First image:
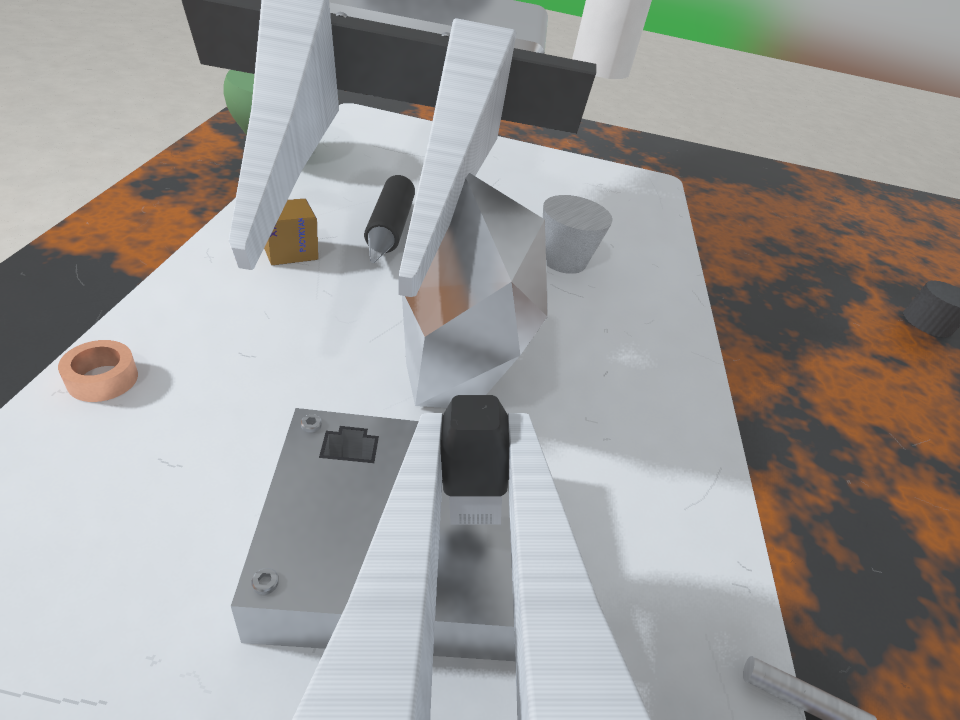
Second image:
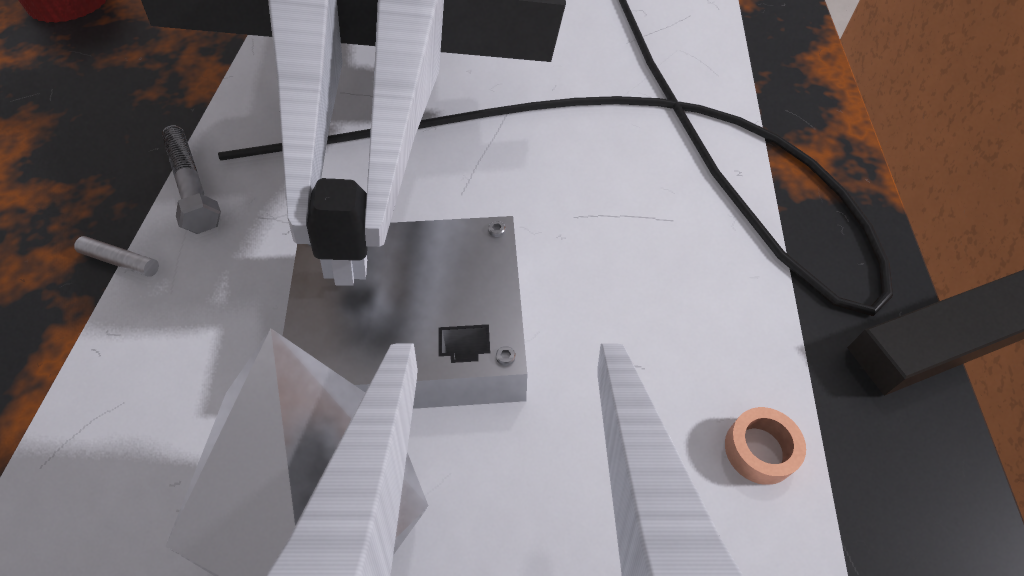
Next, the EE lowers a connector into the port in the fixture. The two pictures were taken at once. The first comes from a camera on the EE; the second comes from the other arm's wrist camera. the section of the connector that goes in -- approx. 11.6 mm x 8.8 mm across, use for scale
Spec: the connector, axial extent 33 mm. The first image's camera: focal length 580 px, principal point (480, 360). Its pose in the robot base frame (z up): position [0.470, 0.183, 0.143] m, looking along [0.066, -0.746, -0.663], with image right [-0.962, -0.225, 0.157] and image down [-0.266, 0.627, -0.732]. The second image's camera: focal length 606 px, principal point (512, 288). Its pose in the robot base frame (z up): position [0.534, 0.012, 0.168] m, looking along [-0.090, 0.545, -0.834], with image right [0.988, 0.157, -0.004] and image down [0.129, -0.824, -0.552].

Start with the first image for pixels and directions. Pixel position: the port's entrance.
(349, 446)
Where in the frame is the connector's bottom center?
(475, 513)
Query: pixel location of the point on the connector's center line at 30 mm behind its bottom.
(475, 423)
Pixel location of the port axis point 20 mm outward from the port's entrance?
(350, 394)
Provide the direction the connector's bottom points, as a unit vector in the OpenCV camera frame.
[0.00, 0.77, 0.64]
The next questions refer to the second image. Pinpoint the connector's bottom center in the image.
(345, 269)
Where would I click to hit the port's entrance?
(464, 340)
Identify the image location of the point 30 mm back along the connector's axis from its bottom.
(336, 203)
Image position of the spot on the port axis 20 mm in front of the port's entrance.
(458, 302)
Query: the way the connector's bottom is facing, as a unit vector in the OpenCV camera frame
[-0.16, 0.52, 0.84]
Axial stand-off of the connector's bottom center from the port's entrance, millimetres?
7.2 mm
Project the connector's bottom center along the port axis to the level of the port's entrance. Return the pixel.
(351, 283)
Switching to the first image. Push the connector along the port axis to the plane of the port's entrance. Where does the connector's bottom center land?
(471, 529)
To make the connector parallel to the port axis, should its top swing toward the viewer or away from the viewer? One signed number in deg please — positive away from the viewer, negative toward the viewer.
-2
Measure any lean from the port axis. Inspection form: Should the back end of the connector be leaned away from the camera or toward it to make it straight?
The back end should be leaned 2° toward the camera.
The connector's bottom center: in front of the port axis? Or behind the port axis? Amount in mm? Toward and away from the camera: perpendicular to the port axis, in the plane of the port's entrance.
In front, 21.1 mm
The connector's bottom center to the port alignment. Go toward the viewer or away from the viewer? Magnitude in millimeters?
Away, 21.1 mm
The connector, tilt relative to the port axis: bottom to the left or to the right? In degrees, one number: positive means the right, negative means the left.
9
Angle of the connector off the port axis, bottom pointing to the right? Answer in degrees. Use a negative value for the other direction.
9
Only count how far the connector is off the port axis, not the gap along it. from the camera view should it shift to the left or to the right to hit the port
to the left
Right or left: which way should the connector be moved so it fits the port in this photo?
left
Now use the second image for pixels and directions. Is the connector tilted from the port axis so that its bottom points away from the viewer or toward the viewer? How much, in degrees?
Away, 5 deg
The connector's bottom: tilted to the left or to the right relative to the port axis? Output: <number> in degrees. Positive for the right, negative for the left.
-8
